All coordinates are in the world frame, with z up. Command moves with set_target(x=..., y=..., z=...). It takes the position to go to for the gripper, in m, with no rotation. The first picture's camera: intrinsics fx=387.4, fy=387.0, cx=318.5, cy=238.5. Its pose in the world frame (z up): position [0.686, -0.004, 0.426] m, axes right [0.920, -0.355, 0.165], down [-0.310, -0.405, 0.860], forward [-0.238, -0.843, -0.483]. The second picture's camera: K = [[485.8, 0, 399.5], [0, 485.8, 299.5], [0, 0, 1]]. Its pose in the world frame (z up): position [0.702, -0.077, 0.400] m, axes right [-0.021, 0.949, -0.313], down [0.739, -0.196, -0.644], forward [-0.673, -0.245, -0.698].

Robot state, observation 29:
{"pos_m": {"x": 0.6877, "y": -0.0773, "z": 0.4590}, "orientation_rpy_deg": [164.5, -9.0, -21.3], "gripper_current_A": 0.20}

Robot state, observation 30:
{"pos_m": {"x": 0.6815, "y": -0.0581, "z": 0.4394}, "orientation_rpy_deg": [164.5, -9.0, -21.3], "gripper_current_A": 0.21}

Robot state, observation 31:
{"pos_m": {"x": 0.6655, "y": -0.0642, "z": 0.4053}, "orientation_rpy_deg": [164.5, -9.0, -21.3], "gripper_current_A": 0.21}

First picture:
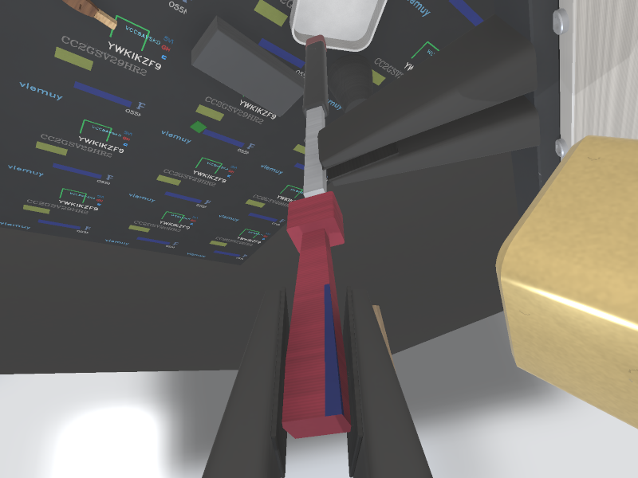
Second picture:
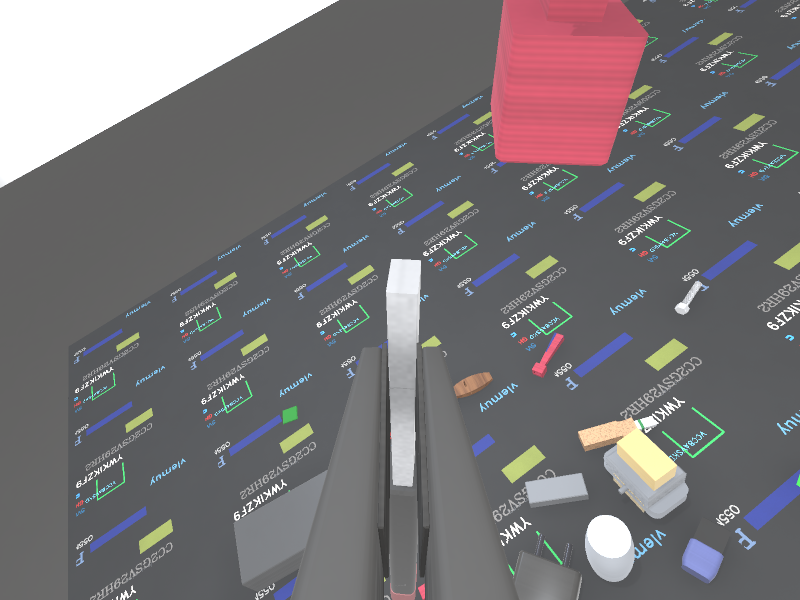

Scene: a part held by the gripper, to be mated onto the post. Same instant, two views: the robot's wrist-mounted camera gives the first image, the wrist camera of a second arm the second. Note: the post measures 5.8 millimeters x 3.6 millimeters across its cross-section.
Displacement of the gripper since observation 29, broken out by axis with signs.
{"x": -0.0222, "y": 0.0131, "z": -0.0537}
